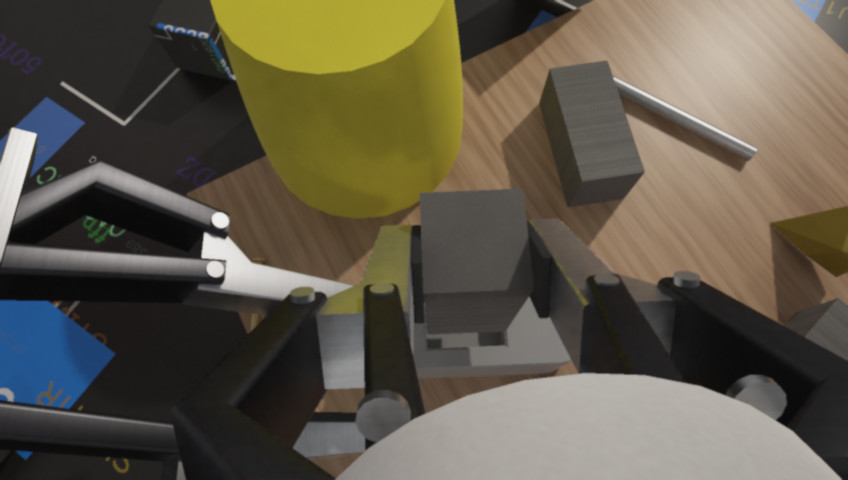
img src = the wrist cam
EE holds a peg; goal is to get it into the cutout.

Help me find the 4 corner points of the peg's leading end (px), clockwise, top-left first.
(424,260), (498,256), (505,331), (427,334)
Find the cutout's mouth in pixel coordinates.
(463,308)
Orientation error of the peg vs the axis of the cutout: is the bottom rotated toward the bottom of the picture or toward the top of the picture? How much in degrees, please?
up, 0.5°
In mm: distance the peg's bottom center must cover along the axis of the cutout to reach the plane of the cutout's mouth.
Hard to tell when looking along the axis: probably 5 to 27 mm. A look from the side would settle it.
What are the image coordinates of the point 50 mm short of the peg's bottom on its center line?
(472,249)
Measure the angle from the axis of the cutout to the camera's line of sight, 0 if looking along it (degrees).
13.4°
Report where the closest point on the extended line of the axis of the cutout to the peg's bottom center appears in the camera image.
(465,298)
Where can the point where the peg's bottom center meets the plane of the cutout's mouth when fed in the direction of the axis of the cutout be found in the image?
(462,304)
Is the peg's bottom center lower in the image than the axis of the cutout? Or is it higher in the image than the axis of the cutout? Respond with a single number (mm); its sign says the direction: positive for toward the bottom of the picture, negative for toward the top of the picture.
-1
